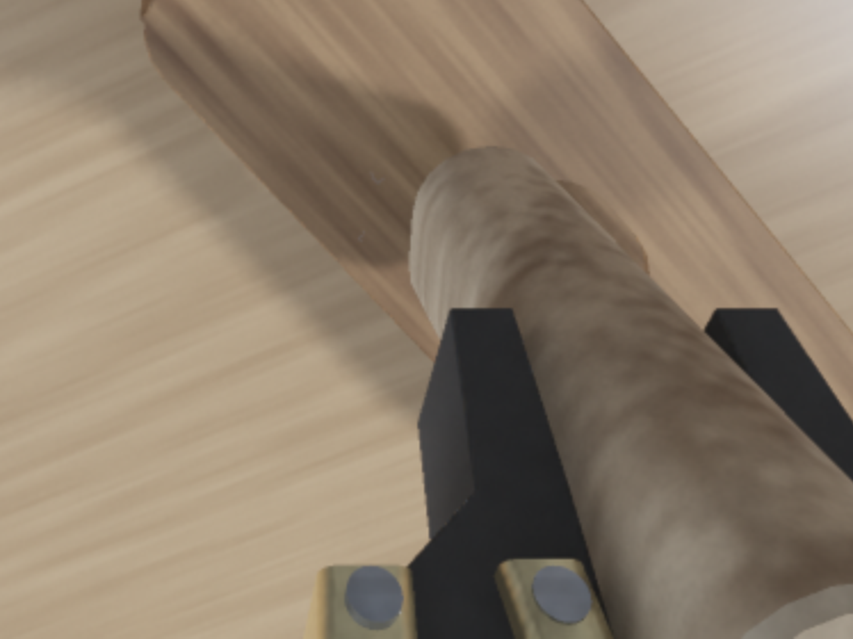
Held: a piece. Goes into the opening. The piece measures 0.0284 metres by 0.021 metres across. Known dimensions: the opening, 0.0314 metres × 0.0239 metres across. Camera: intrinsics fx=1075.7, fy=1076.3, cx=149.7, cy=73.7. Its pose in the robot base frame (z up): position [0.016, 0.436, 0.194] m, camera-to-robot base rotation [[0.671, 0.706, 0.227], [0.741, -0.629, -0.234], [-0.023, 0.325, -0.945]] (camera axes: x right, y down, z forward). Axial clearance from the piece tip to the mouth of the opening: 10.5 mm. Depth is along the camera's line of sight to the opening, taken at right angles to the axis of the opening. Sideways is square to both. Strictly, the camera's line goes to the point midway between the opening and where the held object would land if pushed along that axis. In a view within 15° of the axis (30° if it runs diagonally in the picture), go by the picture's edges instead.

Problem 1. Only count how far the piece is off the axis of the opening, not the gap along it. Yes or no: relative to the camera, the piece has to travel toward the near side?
No

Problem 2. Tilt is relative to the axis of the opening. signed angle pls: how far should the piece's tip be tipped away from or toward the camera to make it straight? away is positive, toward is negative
-2°

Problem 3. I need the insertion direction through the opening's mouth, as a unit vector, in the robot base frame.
[0.00, 0.00, -1.00]

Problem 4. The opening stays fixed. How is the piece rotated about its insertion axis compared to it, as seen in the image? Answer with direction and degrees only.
clockwise 42 degrees

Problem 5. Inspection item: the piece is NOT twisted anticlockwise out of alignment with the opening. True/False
True

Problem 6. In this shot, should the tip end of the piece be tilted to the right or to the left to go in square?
It should be tilted to the right.

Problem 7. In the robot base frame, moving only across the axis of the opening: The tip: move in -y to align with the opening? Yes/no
no

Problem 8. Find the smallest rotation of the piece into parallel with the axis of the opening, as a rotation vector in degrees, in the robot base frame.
[3, 1, 0]

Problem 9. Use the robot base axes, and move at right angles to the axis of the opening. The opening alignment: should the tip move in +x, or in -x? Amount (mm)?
+x, 18.8 mm
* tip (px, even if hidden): (480, 234)
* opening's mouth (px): (559, 264)
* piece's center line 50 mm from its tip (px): (625, 438)
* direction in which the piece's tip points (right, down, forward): [0.00, -0.27, 0.96]
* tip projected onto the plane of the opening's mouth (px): (462, 203)
